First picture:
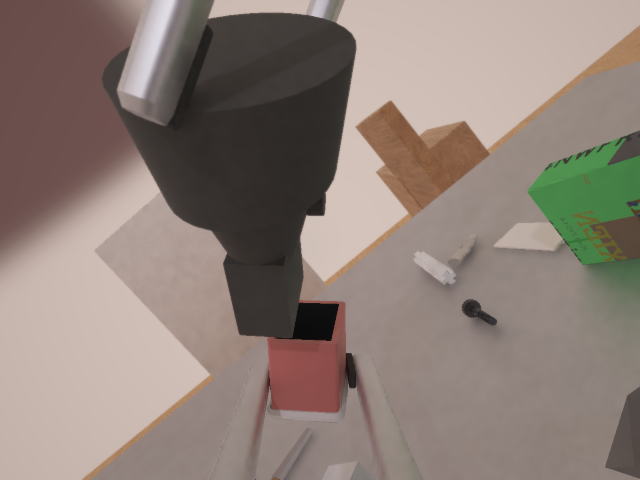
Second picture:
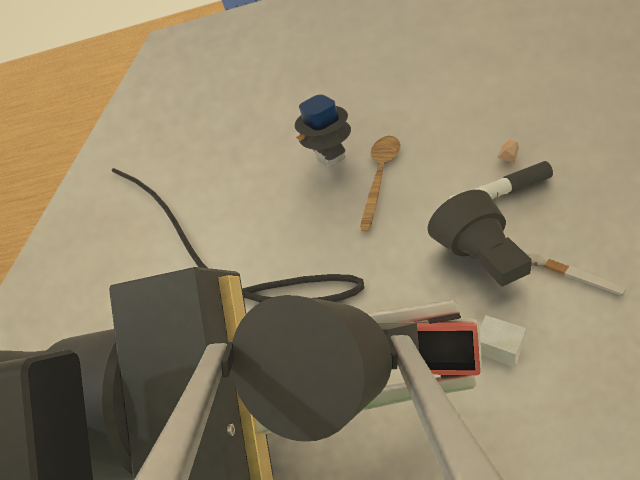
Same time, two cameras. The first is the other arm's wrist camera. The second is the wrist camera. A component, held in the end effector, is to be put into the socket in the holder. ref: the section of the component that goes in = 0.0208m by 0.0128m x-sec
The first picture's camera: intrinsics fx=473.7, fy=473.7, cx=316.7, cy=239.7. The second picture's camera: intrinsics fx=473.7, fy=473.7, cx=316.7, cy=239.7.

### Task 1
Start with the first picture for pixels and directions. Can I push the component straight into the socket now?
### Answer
Not yet. Swing the component's tail end 3 degrees right and 21 degrees away from the camera, pivoting on its leading end. Move the component 9 mm right and 16 mm away from the camera. Then slide it straight in.
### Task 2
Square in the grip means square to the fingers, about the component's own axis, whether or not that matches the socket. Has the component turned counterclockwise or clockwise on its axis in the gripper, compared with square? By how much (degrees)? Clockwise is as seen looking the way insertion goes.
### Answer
counterclockwise, 1 degree
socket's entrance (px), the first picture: [309, 319]
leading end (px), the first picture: [273, 306]
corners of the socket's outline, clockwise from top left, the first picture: [290, 302], [339, 303], [331, 340], [274, 338]
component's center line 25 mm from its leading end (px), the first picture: [261, 228]
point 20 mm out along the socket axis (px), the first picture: [306, 256]
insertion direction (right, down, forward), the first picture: [0.03, 0.95, 0.30]
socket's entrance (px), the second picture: [443, 350]
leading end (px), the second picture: [395, 338]
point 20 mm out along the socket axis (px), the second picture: [441, 357]
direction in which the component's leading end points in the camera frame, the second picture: [0.62, 0.04, 0.79]
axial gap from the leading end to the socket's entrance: 13 mm
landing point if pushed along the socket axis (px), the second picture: [399, 335]
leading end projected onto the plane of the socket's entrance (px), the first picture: [276, 350]
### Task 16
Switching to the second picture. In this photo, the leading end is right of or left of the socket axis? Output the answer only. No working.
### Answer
left
